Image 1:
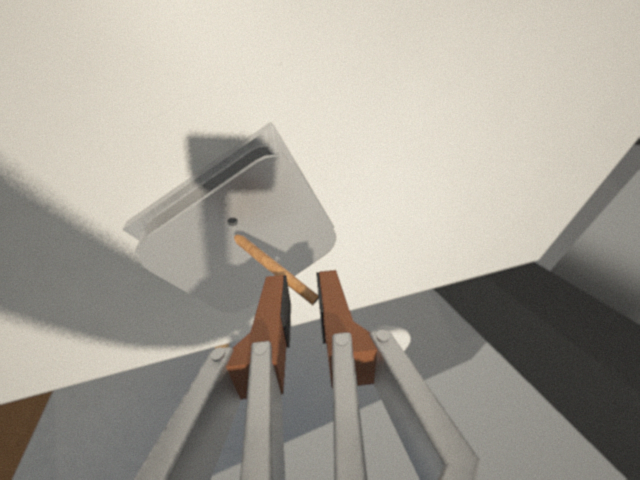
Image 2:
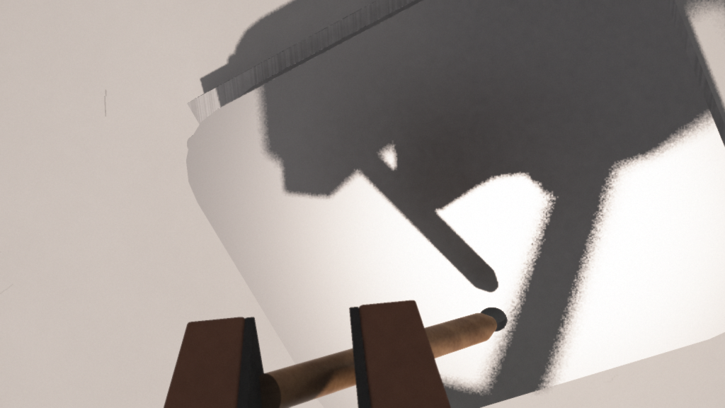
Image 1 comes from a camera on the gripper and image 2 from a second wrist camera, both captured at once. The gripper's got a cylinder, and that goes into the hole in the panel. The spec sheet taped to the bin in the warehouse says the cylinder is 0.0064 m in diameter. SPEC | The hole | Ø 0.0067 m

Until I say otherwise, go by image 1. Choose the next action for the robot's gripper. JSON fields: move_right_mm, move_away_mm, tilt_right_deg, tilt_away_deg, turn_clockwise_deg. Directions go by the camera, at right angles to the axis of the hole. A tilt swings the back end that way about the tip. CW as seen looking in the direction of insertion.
{"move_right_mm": -0.5, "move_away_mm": -4.8, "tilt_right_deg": -32, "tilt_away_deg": -13, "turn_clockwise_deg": 0}
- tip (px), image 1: (236, 236)
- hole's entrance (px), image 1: (232, 221)
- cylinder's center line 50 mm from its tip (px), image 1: (296, 285)
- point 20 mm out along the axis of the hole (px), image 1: (235, 239)
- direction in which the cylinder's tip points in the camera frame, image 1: [-0.78, -0.53, 0.33]
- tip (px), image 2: (490, 324)
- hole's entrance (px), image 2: (492, 319)
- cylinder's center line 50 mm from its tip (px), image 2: (328, 374)
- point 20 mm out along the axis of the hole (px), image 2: (486, 367)
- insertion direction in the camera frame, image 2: [0.22, -0.37, 0.90]
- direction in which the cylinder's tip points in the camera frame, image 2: [0.68, -0.06, 0.73]
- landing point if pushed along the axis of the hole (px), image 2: (493, 301)
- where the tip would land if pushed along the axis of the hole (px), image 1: (234, 228)
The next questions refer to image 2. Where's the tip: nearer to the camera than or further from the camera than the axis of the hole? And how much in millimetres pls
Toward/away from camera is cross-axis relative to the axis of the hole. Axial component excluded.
nearer, 4.8 mm
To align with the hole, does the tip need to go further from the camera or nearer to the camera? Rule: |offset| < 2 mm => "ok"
further
